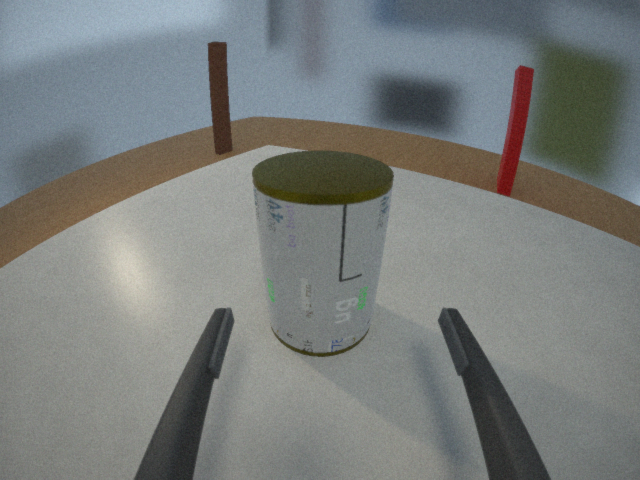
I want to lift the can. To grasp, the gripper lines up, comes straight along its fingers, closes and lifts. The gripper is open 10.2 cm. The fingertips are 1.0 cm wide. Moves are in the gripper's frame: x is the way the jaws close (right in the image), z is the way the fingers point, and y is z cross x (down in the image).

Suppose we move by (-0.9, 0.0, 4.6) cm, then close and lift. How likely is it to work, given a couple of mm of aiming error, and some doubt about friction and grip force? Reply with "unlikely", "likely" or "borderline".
likely
